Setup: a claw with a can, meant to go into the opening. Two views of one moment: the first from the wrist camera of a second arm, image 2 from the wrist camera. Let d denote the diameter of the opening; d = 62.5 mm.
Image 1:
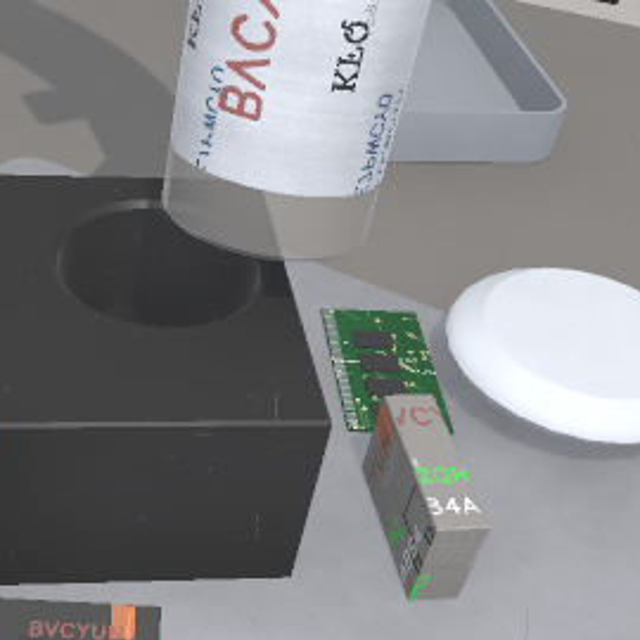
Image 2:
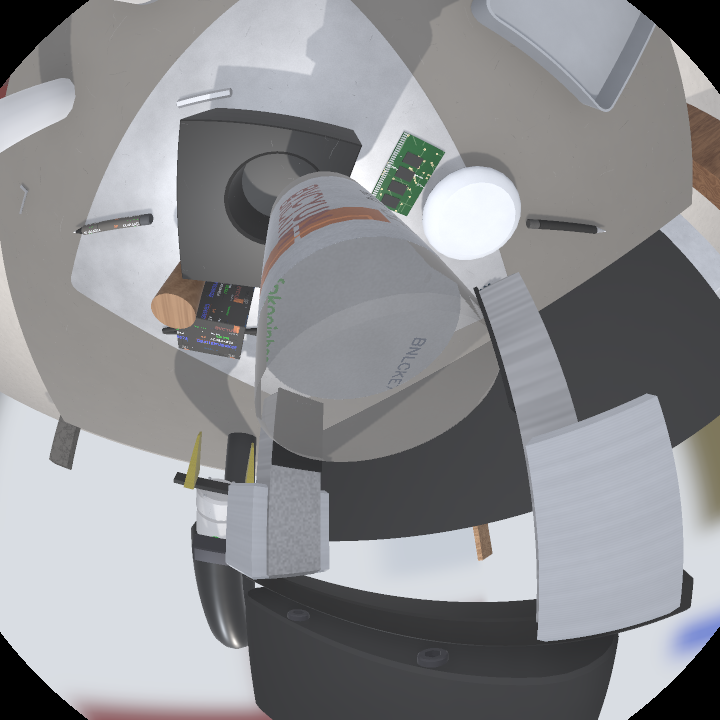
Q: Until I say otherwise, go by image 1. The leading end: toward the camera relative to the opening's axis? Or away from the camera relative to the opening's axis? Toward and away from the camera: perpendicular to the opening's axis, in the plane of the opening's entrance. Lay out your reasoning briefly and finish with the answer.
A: Image 1: leading end at x=263, y=220, opening at x=160, y=259
Image 2: leading end at x=322, y=221, opening at x=276, y=202
Let g be the gap along the axis, d the offset away from image 1's camera, and s the offset to the right in image 1
s ≈ 29.2 mm
In image 1 it looks 13.9 mm out along the axis: 0.83 g + 0.55 d - 0.03 s = 13.9
In image 2 it looks 2.1 mm out along the axis: 0.41 g - 0.91 d + 0.05 s = 2.1
Solving: g = 14.1 mm, d = 5.6 mm
Answer: Away
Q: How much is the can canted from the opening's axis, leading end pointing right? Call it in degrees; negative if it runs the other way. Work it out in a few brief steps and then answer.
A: Leading end at x=263, y=220
50 mm back along its center line: x=300, y=38
If it were straight, that would be at x=292, y=49
The difference has a component of 8.4 px right
At about 3.79 px/mm, that's 8.4 / 3.79 = 2.2 mm
Its back end leans asin(2.2 / 50) = 3° that way, so its leading end points left
Answer: -3
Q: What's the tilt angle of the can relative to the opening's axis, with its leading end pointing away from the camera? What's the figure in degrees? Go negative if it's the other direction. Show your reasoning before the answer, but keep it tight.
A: If it were straight, the can would be seen about 59° from end-on
It's seen about 70° from end-on
Its back end leans 70 - 59 = 11° away from the camera, so its leading end points toward the camera
Answer: -11
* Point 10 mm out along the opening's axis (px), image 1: x=162, y=230
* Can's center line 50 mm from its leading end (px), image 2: x=336, y=256
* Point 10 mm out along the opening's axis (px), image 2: x=273, y=208
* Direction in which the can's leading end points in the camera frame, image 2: [-0.22, -0.72, 0.66]
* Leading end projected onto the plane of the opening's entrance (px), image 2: x=322, y=211
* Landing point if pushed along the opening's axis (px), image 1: x=256, y=260
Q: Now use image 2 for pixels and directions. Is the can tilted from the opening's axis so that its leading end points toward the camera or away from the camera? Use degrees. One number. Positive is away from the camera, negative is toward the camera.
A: 10
